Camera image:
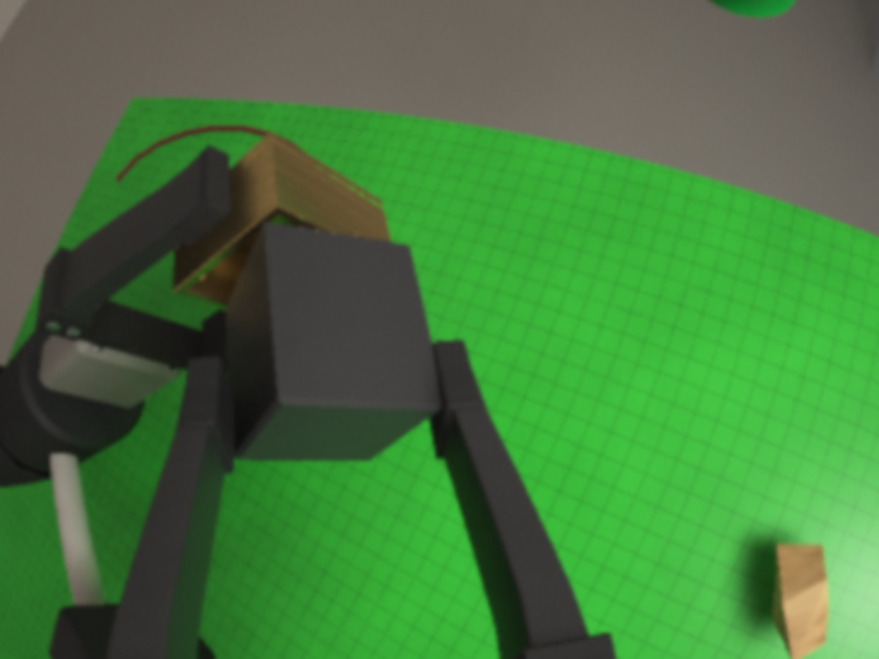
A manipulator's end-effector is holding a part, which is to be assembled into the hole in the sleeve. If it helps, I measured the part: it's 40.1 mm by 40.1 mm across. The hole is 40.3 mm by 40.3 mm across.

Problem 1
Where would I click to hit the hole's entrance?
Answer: (285, 280)

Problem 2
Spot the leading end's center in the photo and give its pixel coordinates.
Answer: (312, 274)

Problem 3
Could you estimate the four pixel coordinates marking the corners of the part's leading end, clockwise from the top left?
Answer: (266, 222), (402, 243), (347, 315), (230, 303)

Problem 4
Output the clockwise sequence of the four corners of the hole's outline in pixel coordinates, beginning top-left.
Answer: (189, 290), (279, 218), (380, 271), (289, 327)

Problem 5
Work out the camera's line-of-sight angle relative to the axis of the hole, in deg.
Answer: 56

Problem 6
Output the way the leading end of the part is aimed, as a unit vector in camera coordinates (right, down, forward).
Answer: [-0.11, -0.89, 0.45]

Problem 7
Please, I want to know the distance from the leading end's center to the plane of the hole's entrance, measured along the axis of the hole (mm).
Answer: 5.0

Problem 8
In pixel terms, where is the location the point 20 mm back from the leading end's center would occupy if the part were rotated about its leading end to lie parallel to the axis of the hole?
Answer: (320, 337)

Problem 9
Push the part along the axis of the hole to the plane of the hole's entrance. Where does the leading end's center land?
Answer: (310, 259)

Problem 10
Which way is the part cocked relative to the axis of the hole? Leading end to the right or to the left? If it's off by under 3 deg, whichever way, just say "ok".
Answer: ok

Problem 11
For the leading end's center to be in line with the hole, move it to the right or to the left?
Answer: left

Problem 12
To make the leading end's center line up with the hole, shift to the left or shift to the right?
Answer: left

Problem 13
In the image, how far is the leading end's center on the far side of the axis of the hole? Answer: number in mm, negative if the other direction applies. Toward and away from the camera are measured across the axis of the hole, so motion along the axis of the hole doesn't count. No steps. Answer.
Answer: -8.8

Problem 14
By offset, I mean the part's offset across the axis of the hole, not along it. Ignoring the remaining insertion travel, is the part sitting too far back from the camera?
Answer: No.

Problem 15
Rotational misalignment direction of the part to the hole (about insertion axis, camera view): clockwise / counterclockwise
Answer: counterclockwise

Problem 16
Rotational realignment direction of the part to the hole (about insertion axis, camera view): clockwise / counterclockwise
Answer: clockwise

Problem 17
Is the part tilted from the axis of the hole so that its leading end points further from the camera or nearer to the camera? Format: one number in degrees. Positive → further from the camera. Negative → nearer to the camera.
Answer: 0

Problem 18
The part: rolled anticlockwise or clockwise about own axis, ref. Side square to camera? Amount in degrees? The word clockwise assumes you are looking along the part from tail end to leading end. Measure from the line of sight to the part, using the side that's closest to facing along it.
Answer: 24 deg clockwise

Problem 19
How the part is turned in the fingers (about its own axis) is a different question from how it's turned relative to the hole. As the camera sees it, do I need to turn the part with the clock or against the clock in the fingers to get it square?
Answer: against

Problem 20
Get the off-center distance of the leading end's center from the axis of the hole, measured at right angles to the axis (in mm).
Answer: 11.9
